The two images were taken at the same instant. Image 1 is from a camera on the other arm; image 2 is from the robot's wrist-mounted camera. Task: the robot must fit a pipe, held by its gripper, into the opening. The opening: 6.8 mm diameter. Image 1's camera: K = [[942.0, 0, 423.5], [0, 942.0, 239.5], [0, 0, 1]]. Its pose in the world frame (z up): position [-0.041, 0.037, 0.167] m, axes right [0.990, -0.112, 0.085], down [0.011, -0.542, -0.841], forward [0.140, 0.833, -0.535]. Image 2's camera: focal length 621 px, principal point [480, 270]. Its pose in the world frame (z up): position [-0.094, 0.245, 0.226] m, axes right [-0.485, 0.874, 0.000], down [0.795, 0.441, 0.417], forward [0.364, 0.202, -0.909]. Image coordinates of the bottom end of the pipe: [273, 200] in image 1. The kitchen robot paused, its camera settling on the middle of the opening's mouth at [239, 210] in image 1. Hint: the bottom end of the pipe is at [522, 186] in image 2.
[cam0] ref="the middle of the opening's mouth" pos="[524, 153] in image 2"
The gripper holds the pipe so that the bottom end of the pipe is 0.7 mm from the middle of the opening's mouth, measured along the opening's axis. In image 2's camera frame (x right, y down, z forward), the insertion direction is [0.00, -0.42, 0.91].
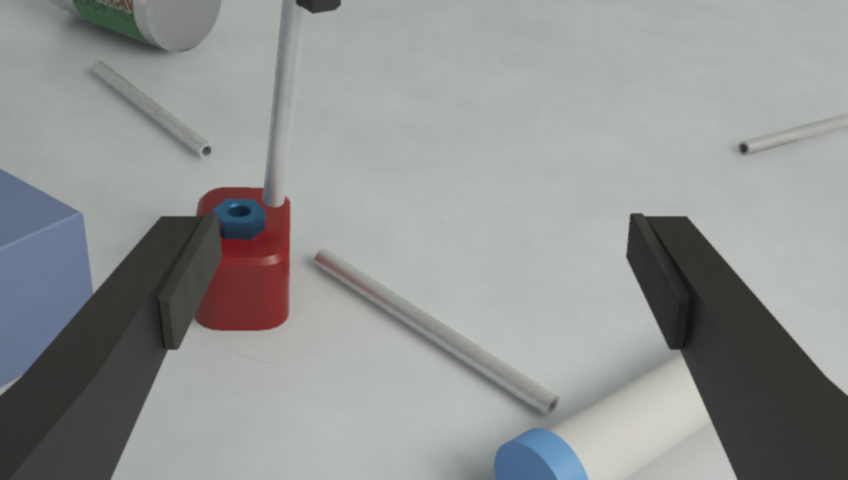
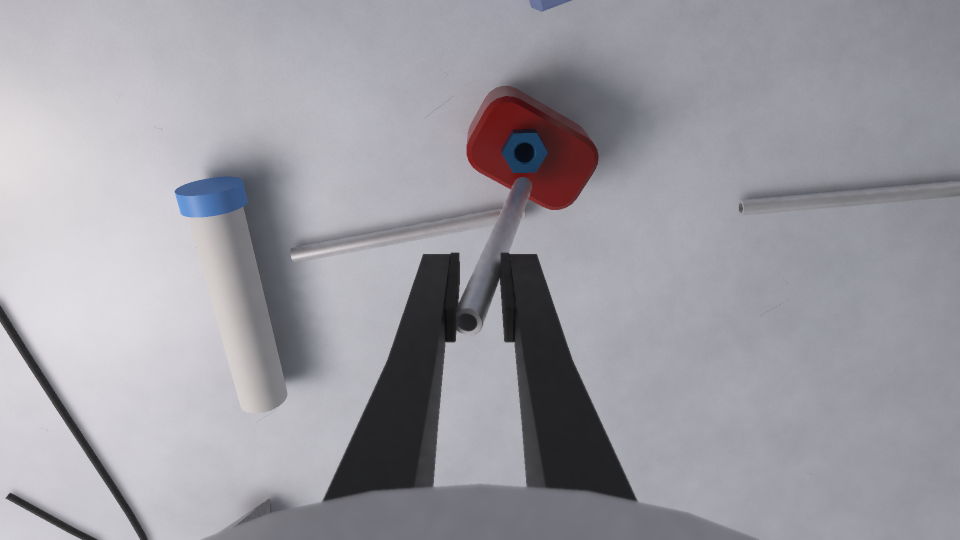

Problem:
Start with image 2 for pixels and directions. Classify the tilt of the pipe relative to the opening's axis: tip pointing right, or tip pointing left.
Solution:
Right

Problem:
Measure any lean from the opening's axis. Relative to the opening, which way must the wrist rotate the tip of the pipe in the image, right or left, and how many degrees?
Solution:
Left, 10.0 degrees

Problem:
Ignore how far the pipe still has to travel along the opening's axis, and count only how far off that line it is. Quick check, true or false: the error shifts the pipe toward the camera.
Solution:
False

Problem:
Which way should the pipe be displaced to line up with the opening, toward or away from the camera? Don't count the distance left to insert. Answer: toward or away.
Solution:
toward

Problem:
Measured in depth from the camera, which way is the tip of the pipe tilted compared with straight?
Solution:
Away from the camera

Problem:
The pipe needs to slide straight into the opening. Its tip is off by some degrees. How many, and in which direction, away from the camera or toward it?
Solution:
2.7 degrees, away from the camera.

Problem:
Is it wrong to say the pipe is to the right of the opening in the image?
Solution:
Yes
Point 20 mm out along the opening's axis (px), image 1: [237, 150]
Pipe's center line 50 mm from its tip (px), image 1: [288, 58]
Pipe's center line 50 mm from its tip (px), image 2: [501, 239]
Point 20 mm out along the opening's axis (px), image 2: [529, 169]
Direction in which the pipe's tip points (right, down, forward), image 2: [0.18, -0.41, 0.89]
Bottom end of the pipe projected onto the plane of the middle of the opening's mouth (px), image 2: [522, 185]
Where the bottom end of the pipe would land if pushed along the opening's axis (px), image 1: [273, 202]

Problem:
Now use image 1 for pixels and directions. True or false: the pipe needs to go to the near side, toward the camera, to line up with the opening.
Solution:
True

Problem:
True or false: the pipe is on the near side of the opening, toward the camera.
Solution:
False

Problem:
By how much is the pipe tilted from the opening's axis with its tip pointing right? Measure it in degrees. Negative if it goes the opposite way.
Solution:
-4.6

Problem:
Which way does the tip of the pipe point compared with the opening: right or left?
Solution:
Left

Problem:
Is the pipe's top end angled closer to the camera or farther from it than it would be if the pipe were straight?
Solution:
It's angled closer to the camera.
